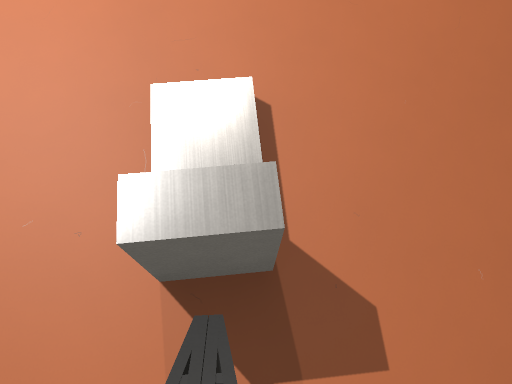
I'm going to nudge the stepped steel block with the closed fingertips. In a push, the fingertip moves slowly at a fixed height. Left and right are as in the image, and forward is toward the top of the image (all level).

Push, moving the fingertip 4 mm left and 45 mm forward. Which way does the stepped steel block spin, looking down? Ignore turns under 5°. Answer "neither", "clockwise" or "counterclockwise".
neither
